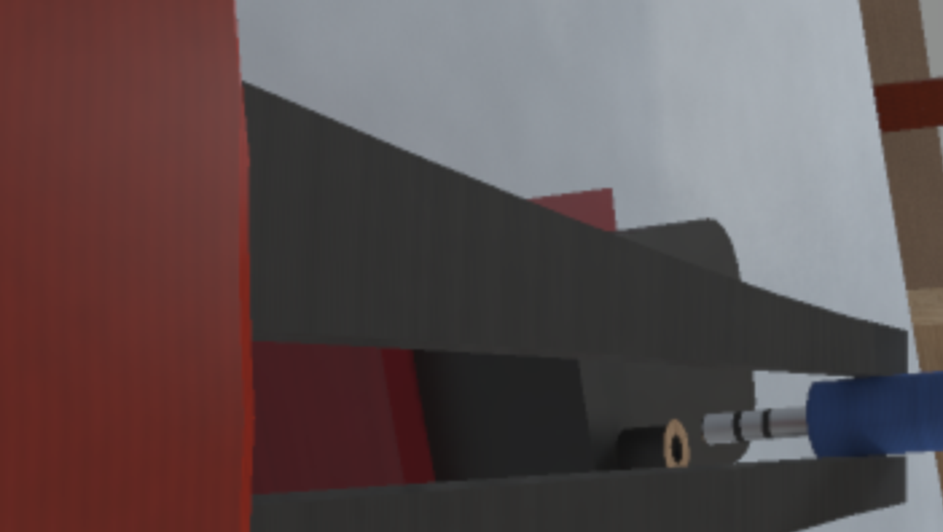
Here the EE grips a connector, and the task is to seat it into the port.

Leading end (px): (704, 429)
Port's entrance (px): (676, 449)
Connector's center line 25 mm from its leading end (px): (911, 413)
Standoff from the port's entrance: 0.0076 m
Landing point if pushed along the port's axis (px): (645, 434)
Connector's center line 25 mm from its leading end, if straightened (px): (911, 413)
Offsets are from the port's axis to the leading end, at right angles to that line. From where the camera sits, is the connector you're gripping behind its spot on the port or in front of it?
In front
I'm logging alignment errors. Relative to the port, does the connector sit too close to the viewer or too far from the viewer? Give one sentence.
It sits too close to the viewer.
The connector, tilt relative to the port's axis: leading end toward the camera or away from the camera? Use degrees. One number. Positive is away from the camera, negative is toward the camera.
-1
